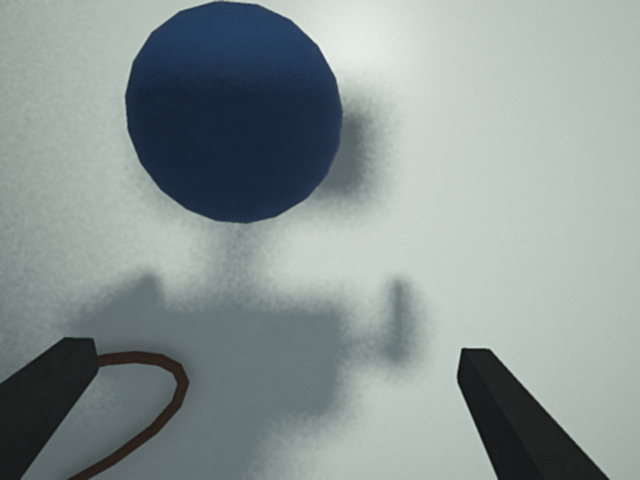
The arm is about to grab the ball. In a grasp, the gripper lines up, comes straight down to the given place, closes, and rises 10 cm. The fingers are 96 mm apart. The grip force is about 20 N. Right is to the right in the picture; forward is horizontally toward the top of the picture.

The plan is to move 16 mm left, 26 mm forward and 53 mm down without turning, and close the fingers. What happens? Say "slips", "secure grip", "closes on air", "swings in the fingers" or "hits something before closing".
slips

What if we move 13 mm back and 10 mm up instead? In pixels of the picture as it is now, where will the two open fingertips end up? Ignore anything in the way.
(85, 419) and (465, 429)

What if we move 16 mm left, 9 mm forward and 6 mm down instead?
(43, 312) and (395, 321)

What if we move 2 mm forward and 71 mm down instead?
(183, 248) and (406, 254)

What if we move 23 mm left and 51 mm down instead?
(106, 272) and (357, 278)
